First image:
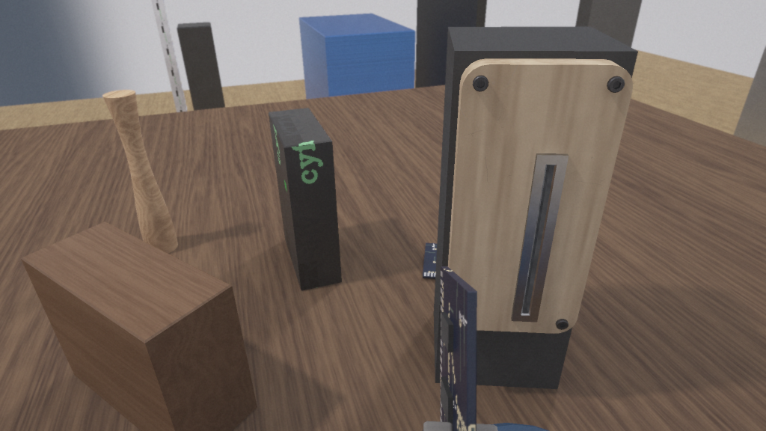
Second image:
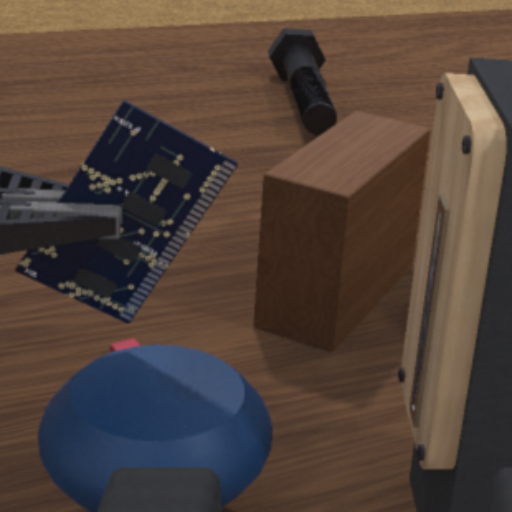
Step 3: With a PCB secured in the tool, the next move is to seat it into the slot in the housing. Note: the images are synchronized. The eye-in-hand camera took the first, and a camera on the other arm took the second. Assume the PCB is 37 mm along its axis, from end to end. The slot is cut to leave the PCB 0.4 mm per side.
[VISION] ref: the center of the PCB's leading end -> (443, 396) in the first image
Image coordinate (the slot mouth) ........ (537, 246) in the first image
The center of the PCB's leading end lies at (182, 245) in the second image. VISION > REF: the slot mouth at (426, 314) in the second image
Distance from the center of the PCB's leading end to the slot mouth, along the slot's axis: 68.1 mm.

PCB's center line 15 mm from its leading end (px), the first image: (452, 423)
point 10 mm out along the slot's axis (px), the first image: (543, 263)
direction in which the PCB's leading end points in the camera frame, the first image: [0.00, 0.00, 1.00]
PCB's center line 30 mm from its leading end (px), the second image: (91, 198)
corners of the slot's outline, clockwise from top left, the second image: (439, 213), (440, 217), (413, 409), (412, 404)
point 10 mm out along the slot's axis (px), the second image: (390, 313)
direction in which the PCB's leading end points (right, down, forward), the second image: [0.79, 0.44, 0.42]
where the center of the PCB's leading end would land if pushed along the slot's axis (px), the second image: (408, 253)
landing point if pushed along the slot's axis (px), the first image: (437, 241)
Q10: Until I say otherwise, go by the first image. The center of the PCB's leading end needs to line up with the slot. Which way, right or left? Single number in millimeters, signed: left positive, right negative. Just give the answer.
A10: -33.9
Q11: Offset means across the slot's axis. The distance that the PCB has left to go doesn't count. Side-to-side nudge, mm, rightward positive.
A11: 33.9 mm
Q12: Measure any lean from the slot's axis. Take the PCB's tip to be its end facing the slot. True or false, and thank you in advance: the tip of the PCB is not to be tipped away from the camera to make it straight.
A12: True
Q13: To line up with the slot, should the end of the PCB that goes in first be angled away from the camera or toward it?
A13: toward
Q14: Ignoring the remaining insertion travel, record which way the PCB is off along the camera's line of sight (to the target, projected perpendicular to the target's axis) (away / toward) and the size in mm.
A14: Toward, 9.9 mm
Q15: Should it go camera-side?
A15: No.
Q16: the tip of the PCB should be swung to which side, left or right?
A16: right
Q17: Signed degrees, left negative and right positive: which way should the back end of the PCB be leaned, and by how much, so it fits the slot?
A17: -11°
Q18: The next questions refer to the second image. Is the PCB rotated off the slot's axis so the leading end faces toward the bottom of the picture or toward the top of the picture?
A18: down
